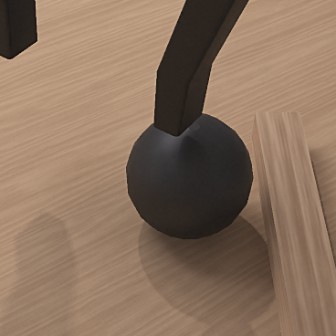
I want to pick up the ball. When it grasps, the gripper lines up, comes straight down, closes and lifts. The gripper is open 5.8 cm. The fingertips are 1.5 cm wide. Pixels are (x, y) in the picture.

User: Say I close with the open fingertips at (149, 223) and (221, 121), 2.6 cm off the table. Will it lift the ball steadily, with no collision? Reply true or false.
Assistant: true
